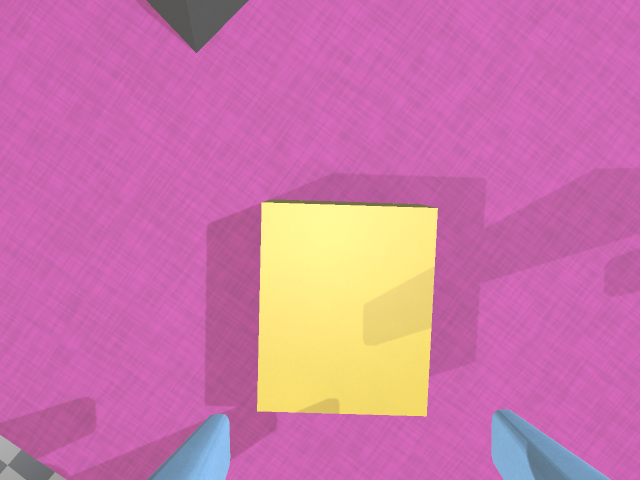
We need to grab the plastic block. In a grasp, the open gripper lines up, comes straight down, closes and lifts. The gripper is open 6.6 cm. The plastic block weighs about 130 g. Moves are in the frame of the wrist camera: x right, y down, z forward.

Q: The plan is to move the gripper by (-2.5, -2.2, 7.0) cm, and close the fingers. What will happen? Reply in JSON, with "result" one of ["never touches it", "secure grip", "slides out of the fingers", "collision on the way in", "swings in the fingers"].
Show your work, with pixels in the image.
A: Open fingertips: (191, 315) and (368, 313)
Their height above the table: 1.7 cm
Way in: a finger hits the plastic block at (372, 337).
Answer: {"result": "collision on the way in"}

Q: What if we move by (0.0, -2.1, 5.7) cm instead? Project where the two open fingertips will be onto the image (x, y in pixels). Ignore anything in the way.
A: (255, 323) and (443, 320)

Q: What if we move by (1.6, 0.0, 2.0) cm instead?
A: (296, 415) and (526, 411)
